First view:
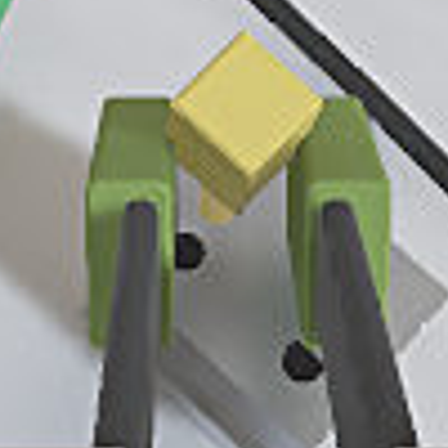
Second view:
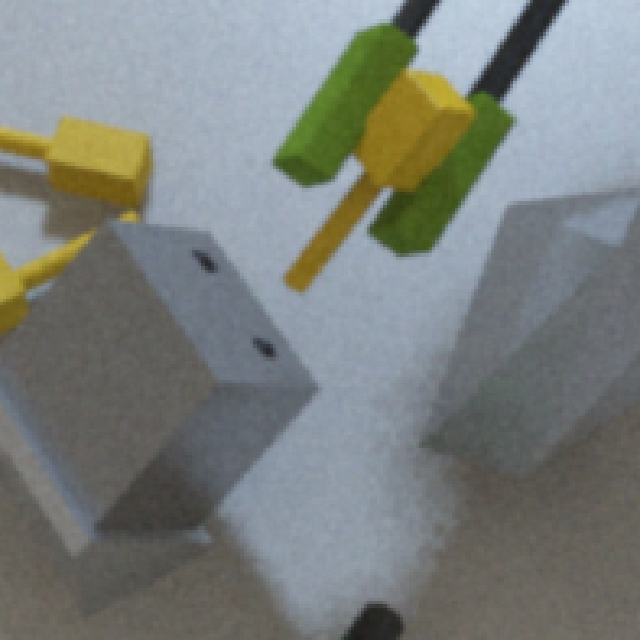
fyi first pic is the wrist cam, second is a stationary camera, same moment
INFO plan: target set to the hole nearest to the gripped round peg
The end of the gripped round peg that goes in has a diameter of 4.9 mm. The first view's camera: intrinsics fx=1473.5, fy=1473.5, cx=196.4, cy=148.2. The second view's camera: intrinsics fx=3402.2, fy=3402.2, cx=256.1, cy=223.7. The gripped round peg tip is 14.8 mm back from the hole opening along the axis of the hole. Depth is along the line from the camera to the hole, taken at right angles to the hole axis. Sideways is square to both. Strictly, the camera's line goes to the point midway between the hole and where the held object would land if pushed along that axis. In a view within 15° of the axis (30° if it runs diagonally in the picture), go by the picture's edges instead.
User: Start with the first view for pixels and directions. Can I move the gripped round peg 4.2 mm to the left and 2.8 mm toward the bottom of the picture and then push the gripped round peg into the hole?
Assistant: Not yet. Swing the gripped round peg's tail end 3 degrees to the left, pivoting on its leading end. Then make that move, and push it straight in.
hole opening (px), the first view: (185, 252)
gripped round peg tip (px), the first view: (217, 205)
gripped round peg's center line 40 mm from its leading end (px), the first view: (242, 117)
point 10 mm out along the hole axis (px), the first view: (184, 235)
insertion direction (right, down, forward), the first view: [0.00, 0.28, 0.96]
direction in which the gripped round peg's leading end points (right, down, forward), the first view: [-0.05, 0.26, 0.96]
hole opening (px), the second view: (264, 348)
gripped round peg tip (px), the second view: (294, 284)
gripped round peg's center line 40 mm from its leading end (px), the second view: (423, 114)
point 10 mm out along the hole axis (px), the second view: (298, 309)
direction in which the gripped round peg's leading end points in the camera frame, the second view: [-0.55, 0.74, 0.39]
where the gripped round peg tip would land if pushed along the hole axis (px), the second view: (244, 341)
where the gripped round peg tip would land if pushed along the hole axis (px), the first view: (215, 232)
